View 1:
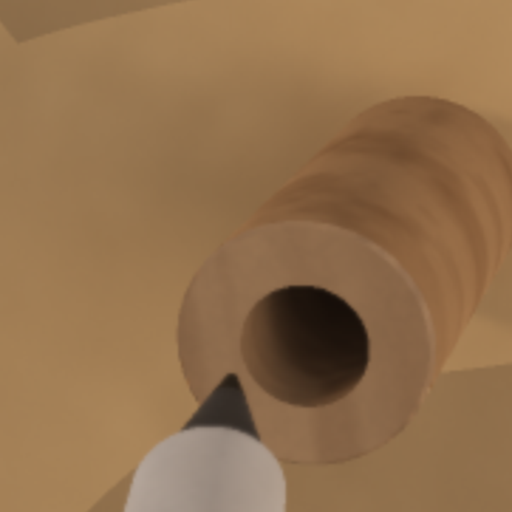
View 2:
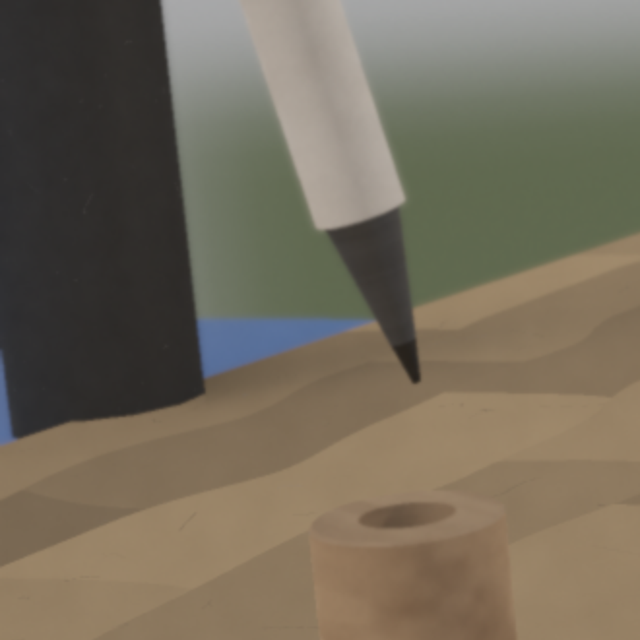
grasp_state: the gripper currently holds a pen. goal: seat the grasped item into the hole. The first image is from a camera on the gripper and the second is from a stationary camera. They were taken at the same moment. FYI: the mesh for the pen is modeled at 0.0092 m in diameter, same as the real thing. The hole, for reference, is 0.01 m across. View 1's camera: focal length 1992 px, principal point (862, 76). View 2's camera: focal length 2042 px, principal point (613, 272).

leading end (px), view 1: (231, 379)
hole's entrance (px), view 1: (305, 346)
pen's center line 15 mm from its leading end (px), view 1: (213, 473)
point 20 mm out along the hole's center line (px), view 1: (224, 450)
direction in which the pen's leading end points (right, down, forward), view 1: [-0.22, -0.25, 0.94]
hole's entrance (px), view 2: (407, 515)
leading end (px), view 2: (416, 382)
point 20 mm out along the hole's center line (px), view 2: (388, 322)
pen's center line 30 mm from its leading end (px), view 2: (322, 97)
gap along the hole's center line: 14.0 mm
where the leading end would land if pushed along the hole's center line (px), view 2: (429, 517)
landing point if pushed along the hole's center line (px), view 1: (287, 312)
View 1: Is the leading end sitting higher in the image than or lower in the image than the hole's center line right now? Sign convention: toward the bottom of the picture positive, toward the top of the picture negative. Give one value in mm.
-2.8
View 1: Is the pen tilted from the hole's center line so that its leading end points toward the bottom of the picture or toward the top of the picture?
up
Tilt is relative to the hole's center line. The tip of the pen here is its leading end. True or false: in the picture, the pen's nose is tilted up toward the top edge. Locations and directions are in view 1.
True
